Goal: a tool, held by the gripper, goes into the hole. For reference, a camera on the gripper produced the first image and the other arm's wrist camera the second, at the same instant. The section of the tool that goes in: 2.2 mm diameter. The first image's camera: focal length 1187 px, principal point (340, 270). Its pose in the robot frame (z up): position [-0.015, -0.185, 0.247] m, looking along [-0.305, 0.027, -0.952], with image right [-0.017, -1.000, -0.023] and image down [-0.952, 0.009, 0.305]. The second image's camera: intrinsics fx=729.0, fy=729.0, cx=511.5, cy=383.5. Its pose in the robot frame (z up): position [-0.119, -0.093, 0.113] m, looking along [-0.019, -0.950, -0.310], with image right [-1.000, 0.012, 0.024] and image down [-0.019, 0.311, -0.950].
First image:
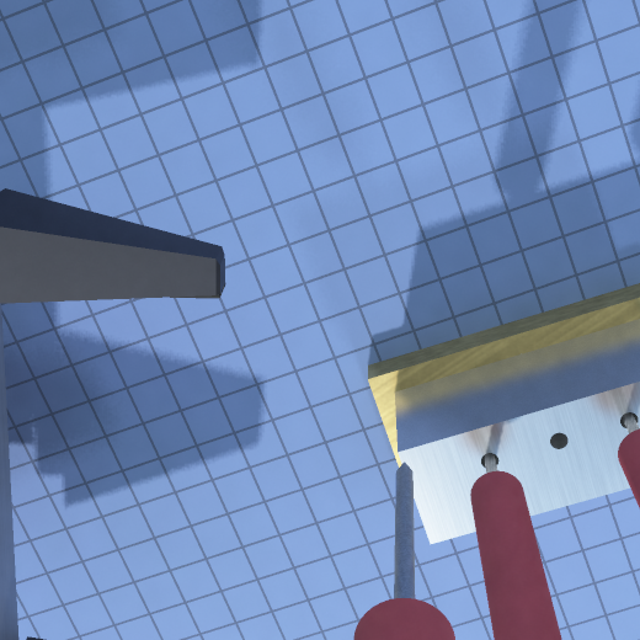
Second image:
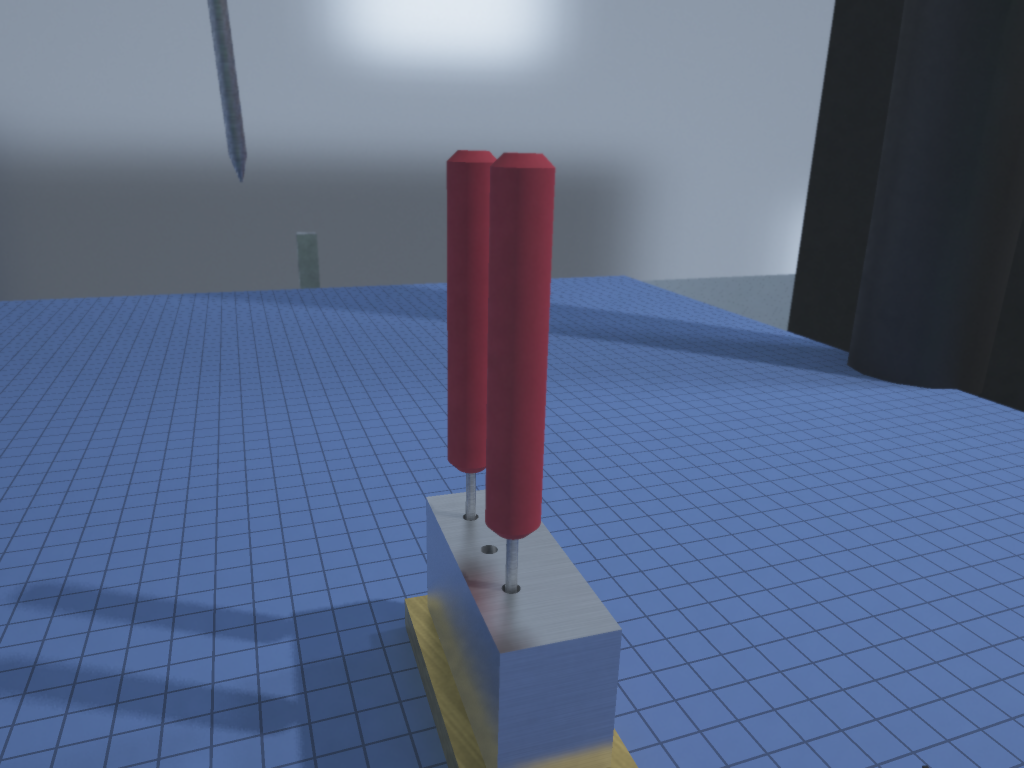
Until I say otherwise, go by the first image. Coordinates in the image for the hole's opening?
(559, 440)
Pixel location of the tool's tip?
(404, 463)
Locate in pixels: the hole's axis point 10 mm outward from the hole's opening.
(567, 464)
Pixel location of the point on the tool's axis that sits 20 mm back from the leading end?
(404, 538)
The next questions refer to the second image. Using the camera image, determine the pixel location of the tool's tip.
(241, 182)
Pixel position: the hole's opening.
(489, 549)
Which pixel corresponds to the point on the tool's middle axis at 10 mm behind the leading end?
(230, 96)
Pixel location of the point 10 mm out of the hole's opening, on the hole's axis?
(489, 504)
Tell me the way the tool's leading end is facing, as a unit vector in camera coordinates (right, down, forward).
[0.01, 0.94, 0.34]
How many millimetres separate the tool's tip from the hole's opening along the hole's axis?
71.1 mm
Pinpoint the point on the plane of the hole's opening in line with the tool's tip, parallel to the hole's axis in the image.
(283, 654)
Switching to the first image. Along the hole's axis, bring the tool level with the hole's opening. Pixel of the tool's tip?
(393, 287)
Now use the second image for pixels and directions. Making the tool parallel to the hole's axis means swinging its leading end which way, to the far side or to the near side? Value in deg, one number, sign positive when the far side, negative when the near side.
-1.3
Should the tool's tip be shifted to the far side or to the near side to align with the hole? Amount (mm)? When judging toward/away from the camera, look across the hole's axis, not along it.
26.8 mm to the far side
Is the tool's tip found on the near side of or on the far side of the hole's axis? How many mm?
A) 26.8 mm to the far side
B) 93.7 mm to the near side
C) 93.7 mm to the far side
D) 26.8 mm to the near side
D
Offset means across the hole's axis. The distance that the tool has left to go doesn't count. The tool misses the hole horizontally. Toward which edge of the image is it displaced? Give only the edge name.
left
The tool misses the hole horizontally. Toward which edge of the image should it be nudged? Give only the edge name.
right
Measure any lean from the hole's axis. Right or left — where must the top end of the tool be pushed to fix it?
It must be pushed to the right.
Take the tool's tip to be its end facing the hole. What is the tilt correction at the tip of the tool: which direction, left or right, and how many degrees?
Left, 2.4°
